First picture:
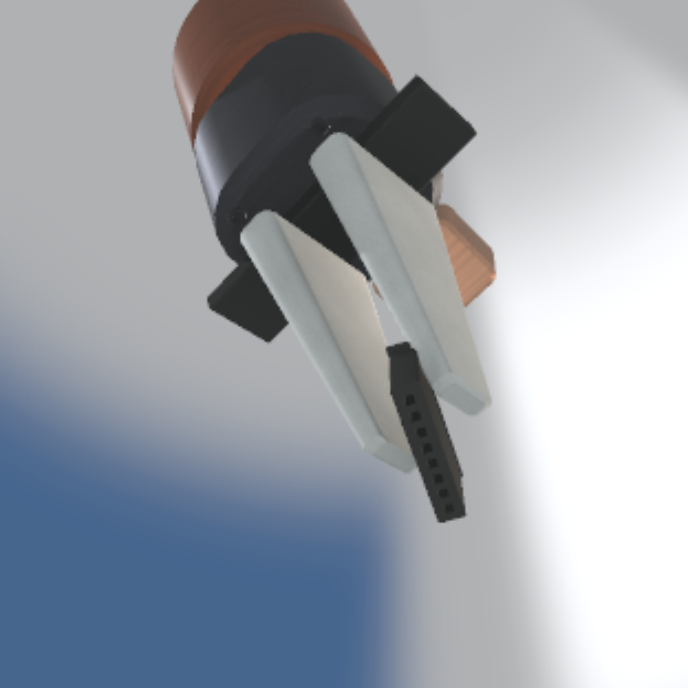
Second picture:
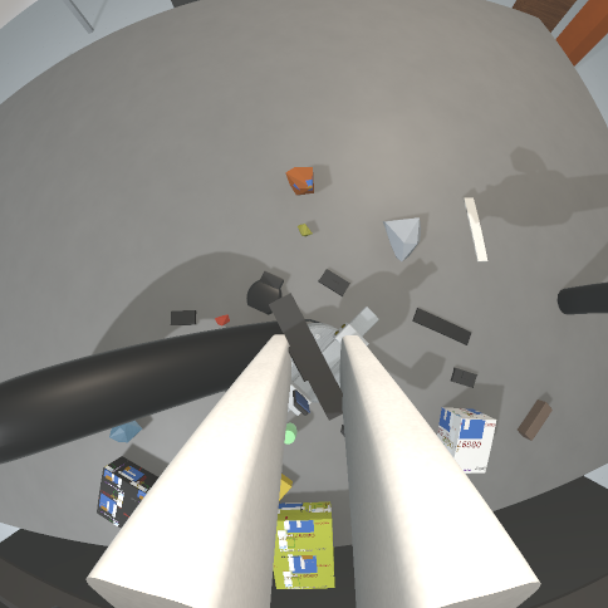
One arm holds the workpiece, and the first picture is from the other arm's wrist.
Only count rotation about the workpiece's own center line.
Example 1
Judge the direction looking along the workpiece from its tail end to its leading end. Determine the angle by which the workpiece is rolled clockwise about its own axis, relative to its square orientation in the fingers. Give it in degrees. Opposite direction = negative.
-28
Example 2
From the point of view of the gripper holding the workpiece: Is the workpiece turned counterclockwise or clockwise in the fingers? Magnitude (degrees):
Counterclockwise, 28°
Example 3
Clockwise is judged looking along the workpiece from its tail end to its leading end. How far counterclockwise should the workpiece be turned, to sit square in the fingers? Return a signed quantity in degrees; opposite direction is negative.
-28
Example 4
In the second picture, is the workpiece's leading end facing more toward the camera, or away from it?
Away
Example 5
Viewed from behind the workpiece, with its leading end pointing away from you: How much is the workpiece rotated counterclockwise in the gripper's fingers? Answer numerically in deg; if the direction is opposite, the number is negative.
28
